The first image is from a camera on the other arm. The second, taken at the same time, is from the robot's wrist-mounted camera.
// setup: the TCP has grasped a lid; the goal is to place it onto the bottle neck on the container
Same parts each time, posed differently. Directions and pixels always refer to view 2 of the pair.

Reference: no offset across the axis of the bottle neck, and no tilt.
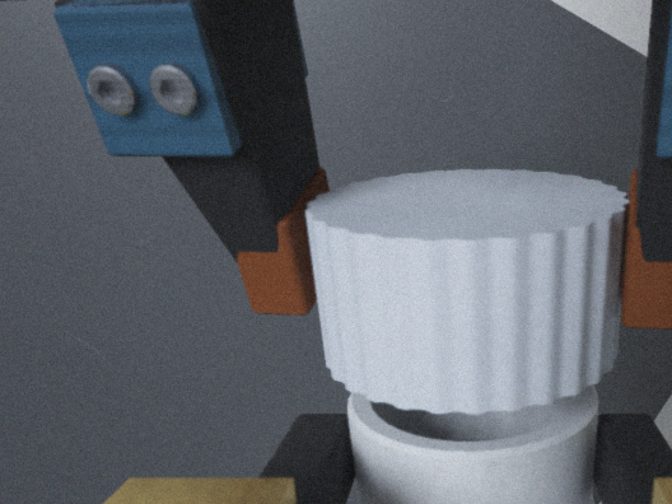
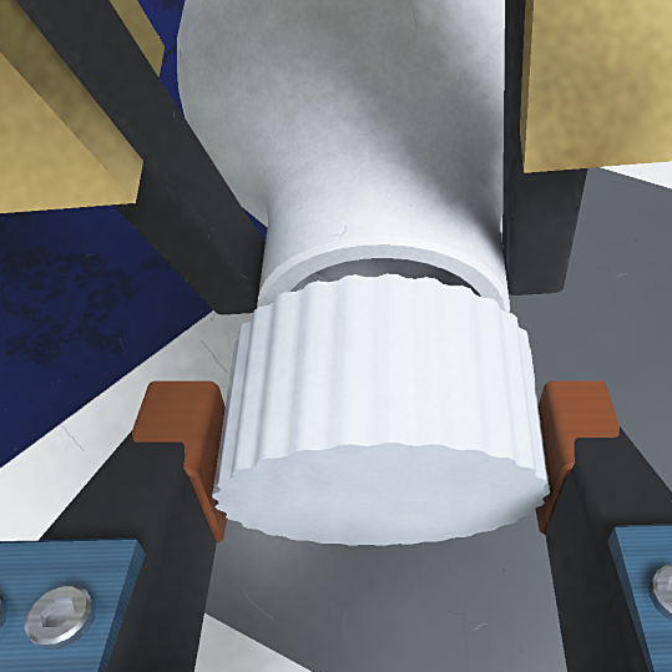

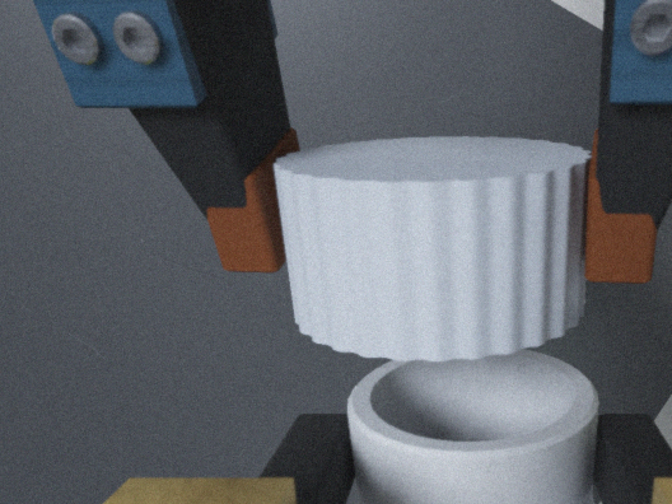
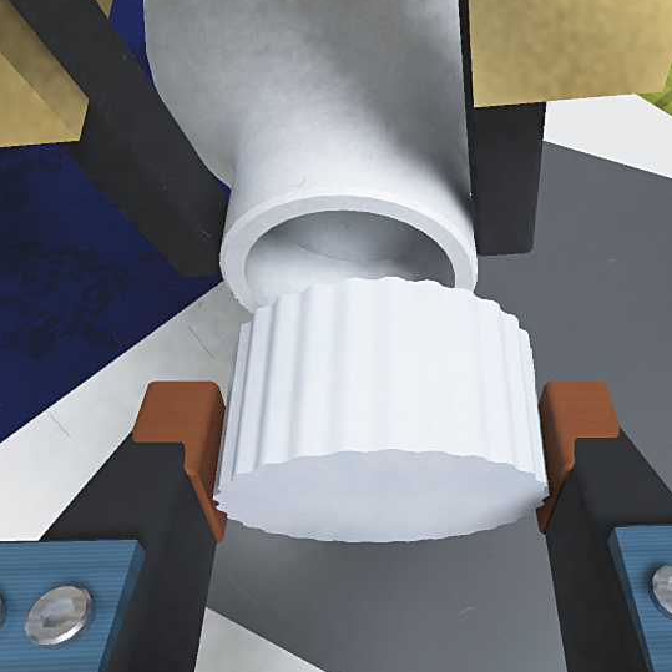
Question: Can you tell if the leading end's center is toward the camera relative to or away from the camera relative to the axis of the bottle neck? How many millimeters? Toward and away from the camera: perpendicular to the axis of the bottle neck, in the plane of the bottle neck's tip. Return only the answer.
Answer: away, 3.6 mm
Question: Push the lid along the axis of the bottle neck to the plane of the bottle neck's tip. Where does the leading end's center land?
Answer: [386, 297]
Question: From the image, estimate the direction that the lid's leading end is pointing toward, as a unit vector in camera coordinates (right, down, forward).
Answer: [-0.04, -0.88, 0.48]

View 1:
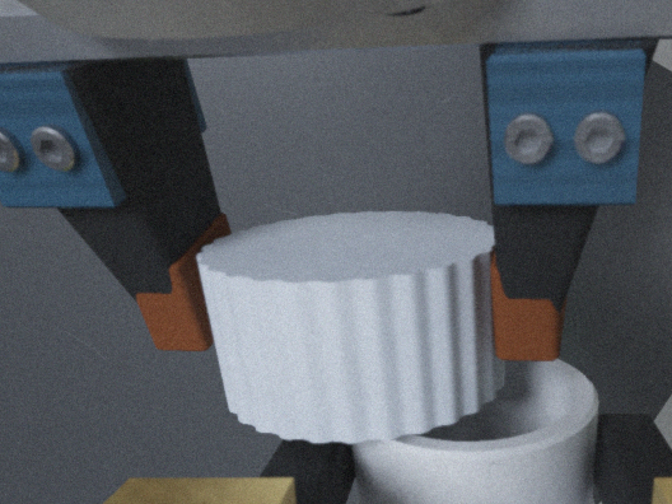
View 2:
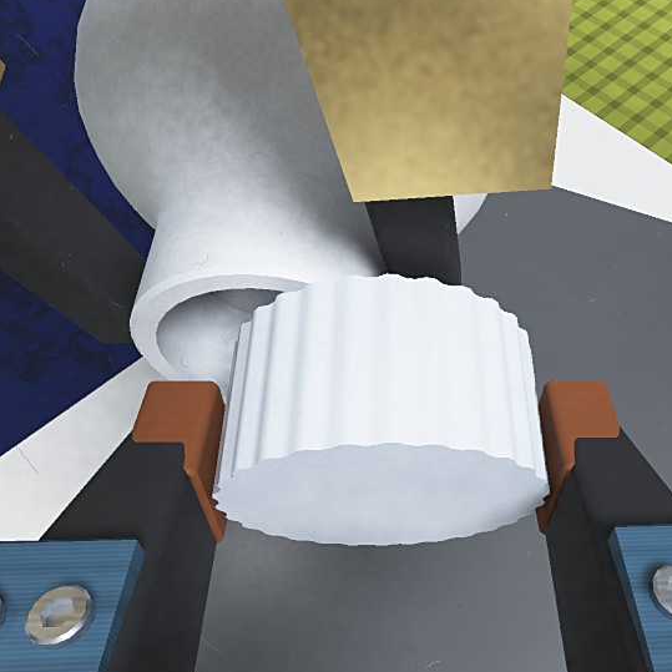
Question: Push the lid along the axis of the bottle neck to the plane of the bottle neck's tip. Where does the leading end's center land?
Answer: [386, 358]
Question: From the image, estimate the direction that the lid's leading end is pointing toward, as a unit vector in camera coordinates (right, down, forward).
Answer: [-0.05, -0.87, 0.50]

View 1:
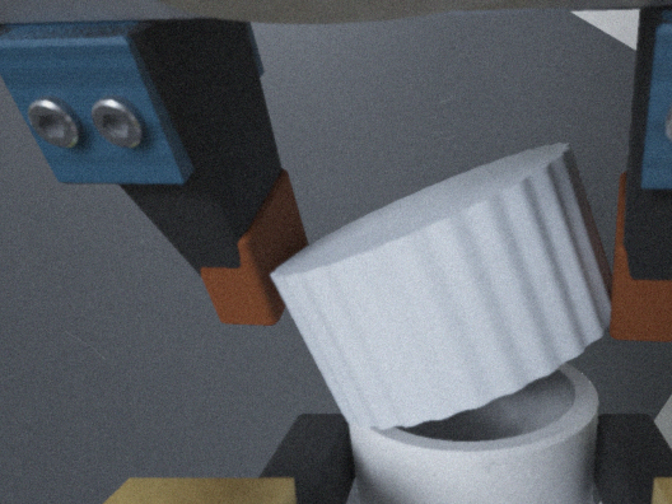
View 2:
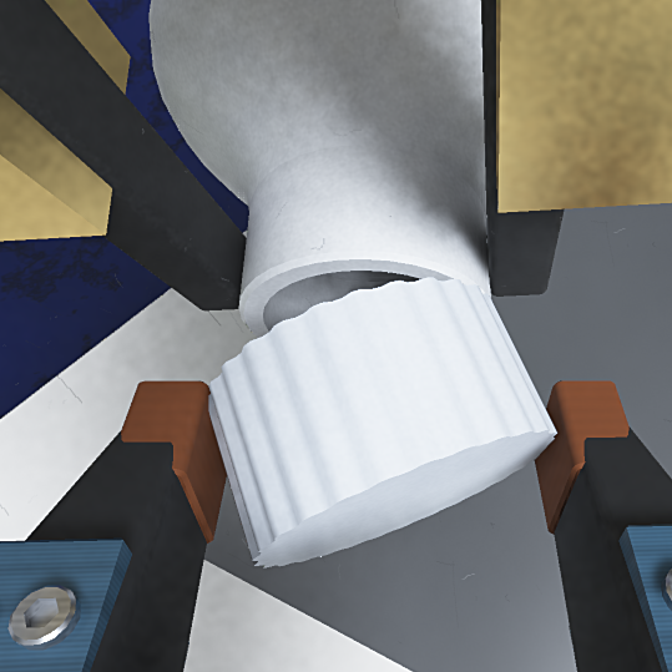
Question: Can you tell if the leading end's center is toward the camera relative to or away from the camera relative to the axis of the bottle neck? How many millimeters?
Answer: toward, 2.7 mm
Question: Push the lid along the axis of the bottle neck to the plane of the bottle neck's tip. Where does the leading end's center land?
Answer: [359, 317]
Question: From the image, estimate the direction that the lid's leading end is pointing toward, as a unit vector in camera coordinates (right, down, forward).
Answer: [-0.39, -0.86, 0.32]

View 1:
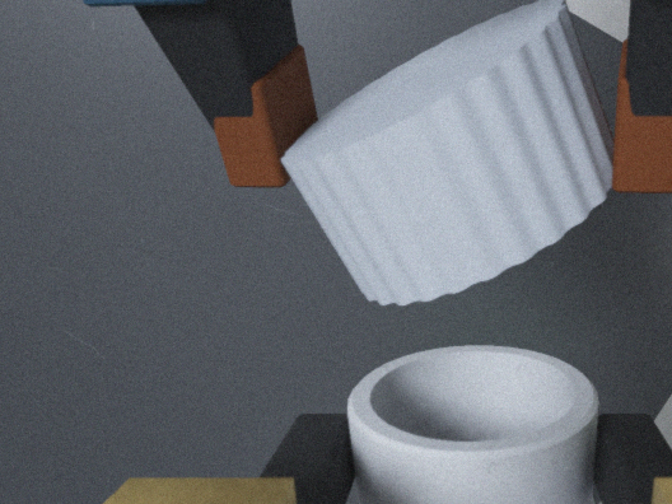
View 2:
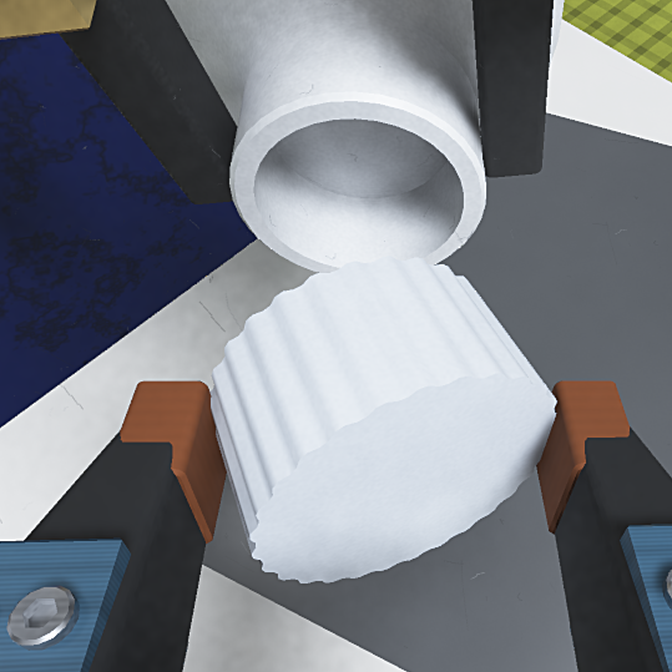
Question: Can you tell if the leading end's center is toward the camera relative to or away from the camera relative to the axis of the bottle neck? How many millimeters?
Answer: away, 12.5 mm
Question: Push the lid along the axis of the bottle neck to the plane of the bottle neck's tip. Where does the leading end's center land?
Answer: [361, 253]
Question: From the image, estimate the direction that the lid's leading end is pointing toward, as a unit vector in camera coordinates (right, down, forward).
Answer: [-0.44, -0.70, 0.56]

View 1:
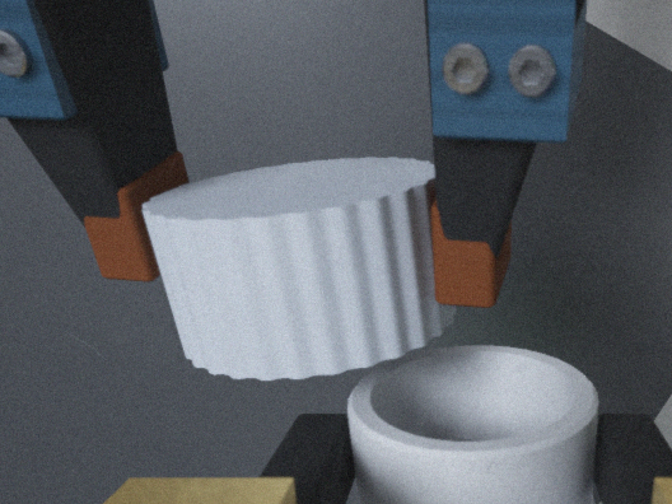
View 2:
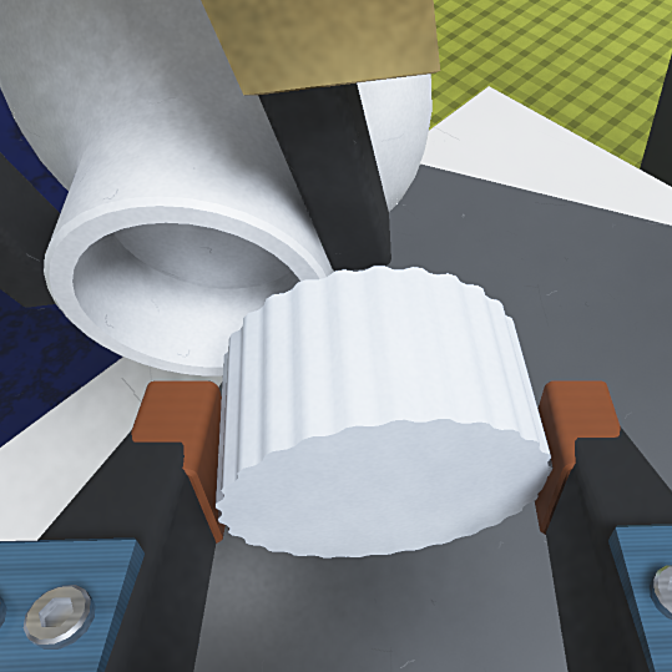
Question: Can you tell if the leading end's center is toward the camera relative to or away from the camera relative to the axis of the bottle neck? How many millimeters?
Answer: away, 1.8 mm
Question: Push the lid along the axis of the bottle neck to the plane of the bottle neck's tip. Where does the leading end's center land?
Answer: [374, 325]
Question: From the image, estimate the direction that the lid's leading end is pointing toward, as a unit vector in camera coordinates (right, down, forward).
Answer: [-0.16, -0.82, 0.56]
